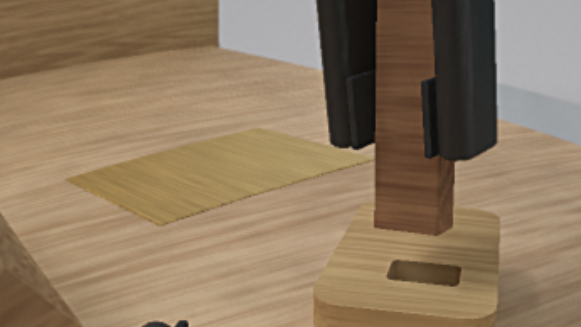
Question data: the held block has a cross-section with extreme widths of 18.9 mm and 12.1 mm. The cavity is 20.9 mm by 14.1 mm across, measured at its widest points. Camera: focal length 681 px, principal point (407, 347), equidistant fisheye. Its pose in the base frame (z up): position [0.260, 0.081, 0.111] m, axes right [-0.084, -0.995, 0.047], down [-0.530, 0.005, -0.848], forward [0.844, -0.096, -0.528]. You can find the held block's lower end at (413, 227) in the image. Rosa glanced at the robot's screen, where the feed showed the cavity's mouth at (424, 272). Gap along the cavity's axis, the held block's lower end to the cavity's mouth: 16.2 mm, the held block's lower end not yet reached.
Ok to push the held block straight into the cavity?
Not yet. Swing the held block's top 9° to the near side, pivoting on its tip. Roll it 16° counterclockwise, as seen from its top. Shift the held block 3.8 mm right and 5.7 mm to the far side. Then push it straight in.
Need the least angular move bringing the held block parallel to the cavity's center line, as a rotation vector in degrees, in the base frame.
[1, -9, 0]
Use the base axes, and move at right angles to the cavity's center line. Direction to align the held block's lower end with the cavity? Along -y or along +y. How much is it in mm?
4.5 mm -y
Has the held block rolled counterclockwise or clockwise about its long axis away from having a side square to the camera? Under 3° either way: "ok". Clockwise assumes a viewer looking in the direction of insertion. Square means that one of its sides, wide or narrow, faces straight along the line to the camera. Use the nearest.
Clockwise
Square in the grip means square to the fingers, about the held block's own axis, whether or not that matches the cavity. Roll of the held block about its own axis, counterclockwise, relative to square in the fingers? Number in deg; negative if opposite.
8
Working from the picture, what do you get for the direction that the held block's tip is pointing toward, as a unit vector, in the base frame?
[-0.15, -0.01, -0.99]
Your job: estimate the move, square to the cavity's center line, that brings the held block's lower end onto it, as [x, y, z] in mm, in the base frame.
[5.2, -4.5, 0.0]
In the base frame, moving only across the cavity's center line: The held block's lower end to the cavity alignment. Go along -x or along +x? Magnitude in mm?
5.2 mm +x
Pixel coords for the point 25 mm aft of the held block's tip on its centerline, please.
(415, 136)
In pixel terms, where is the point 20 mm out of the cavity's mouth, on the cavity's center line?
(428, 208)
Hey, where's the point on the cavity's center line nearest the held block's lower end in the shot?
(427, 220)
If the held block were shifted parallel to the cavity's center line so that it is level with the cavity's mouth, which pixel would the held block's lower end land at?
(410, 280)
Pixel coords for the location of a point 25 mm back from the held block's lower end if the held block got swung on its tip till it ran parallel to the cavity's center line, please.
(418, 138)
